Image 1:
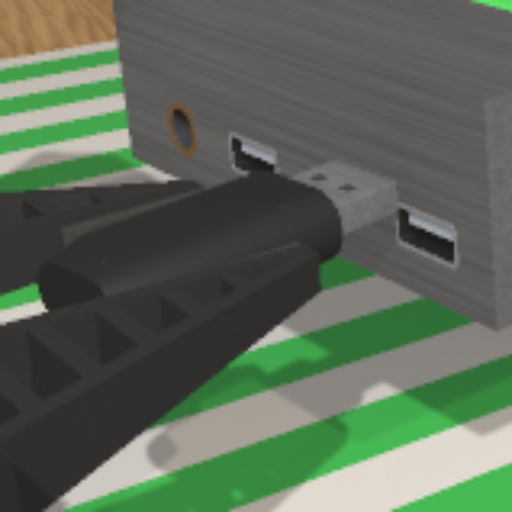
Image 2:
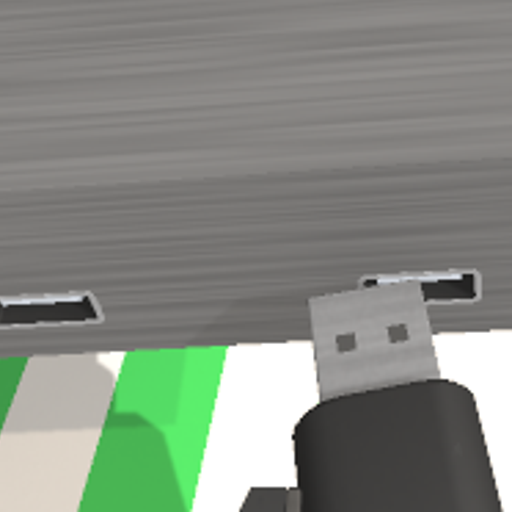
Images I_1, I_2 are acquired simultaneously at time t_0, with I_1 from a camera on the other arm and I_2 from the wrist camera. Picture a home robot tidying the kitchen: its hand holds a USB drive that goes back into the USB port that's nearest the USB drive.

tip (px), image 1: (366, 185)
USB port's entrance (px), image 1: (425, 235)
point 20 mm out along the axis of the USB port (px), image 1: (296, 278)
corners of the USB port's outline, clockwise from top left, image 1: (397, 206), (453, 229), (455, 264), (399, 240)
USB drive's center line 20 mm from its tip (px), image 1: (246, 233)
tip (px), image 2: (364, 298)
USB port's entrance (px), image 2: (420, 288)
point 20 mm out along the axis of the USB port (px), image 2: (428, 479)
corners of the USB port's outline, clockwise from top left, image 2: (363, 279), (474, 272), (475, 298), (367, 304)
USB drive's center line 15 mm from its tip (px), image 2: (389, 445)
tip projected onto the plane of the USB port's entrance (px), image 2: (364, 255)
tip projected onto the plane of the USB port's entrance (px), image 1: (397, 176)
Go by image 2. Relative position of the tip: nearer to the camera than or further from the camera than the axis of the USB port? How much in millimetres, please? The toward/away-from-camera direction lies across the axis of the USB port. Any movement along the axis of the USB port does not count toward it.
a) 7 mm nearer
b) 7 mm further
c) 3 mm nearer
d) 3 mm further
a
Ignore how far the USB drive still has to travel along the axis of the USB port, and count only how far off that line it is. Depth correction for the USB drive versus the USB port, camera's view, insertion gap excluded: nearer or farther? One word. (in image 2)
farther
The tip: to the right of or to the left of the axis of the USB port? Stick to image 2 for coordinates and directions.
left
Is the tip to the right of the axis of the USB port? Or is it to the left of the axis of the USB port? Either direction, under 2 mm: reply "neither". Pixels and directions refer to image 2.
left
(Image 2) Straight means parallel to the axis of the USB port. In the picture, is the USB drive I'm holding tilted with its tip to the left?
Yes
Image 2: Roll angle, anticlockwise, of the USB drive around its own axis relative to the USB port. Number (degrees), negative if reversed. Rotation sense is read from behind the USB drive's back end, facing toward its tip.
-3.6
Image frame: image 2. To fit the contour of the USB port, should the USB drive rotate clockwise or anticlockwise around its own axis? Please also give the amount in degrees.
anticlockwise, 3.6°
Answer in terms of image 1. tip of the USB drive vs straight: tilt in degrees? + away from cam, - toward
+8.6°
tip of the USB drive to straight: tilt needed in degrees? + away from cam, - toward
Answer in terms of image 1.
-8.6°
